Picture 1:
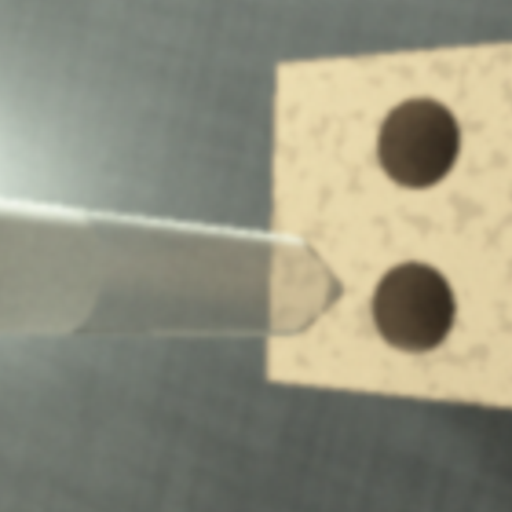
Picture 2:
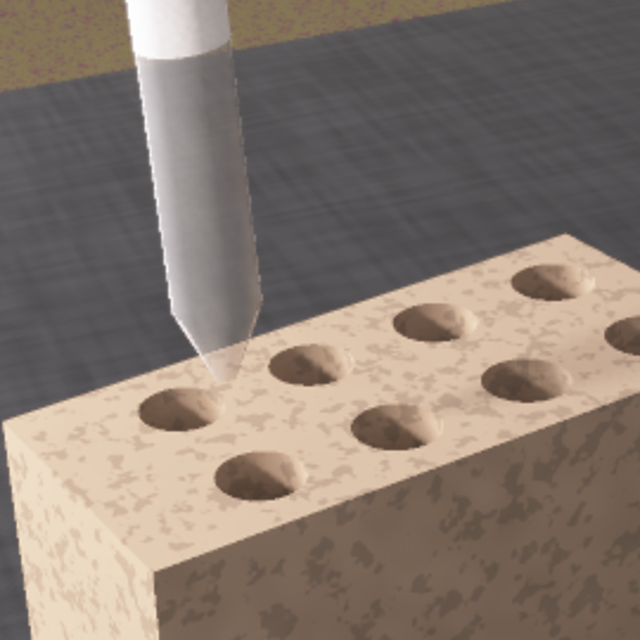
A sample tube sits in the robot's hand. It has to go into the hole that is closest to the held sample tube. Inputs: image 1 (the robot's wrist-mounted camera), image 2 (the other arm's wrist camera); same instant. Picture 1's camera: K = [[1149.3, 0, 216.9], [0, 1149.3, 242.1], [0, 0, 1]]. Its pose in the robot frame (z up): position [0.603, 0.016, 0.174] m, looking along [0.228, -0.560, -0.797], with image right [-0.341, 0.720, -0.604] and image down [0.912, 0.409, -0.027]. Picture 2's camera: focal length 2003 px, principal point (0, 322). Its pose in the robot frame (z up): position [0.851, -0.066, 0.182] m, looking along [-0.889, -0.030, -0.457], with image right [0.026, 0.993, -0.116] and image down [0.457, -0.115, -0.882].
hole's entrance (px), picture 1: (412, 307)
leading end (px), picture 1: (334, 289)
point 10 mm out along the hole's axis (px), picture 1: (373, 309)
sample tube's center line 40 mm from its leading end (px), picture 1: (89, 273)
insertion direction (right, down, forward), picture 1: [0.60, 0.03, 0.80]
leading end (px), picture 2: (226, 376)
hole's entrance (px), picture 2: (260, 475)
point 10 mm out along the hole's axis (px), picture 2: (256, 407)
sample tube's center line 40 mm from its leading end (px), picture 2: (186, 73)
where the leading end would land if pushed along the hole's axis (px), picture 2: (233, 474)
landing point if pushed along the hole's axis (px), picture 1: (394, 289)
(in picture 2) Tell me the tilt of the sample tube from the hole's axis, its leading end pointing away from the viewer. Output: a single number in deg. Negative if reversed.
-1
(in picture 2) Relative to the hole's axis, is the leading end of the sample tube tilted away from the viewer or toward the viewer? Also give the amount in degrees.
toward, 1°
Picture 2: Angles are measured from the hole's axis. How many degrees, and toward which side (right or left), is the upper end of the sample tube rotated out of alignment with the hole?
3° to the left
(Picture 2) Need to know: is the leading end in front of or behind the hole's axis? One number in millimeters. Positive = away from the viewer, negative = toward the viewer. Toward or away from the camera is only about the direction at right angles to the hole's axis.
1
